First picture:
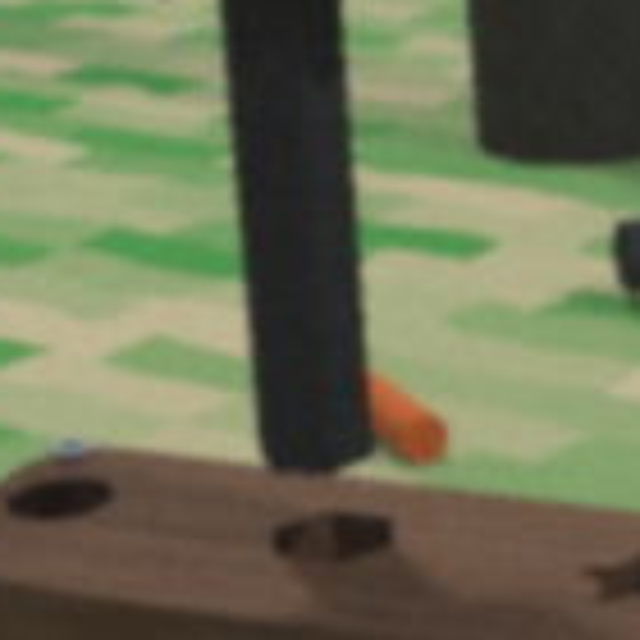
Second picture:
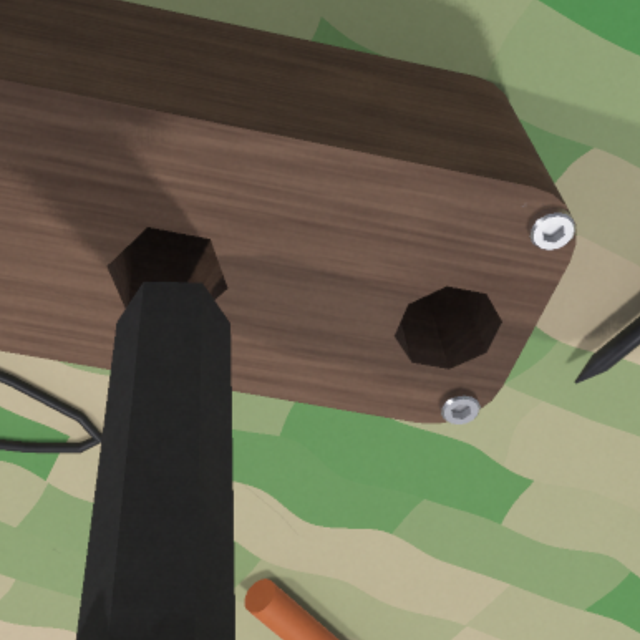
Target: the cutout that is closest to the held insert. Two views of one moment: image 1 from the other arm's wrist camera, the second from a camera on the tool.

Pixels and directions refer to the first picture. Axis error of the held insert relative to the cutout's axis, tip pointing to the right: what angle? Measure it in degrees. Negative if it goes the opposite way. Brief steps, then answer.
Tip at (316, 454)
50 mm back along its center line: (286, 83)
If it were straight, that would be at (280, 83)
The difference has a component of 6.4 px to the right
At about 8.0 px/mm, that's 6.4 / 8.0 = 0.8 mm
Its tail end leans asin(0.8 / 50) = 1° that way, so its tip points to the left
So: -1
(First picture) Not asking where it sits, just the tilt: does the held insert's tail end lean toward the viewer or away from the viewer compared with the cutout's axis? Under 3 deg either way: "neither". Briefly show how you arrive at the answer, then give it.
If it were straight, the held insert would be seen about 69° from end-on
It's seen about 69° from end-on
Its tail end leans 69 - 69 = 0°
So: neither
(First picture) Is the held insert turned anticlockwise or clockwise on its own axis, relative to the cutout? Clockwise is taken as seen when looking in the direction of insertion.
Anticlockwise
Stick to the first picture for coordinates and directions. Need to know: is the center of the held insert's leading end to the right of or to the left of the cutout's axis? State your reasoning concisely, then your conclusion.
Tip at (316, 454), cutout at (333, 536)
Gap along the axis ≈ 12.0 mm
Pushed straight in, it lands at (324, 537)
Its miss has a component of 9.0 px to the left
Scale that way ≈ 7.49 px/mm
Offset = 9.0 / 7.49 = 1.2 mm
So: Left
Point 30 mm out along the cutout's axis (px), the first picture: (312, 323)
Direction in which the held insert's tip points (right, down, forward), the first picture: [0.07, 0.93, 0.36]
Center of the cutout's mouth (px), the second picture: (167, 277)
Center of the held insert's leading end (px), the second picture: (173, 322)
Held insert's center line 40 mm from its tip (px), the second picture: (161, 542)
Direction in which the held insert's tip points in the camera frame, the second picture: [0.04, -0.61, 0.79]
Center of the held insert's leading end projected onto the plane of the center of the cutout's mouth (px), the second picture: (174, 274)
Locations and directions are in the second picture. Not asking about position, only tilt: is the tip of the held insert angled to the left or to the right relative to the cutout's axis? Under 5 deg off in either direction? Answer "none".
none
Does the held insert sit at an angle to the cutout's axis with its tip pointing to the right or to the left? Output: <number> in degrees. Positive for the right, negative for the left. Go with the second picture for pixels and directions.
1
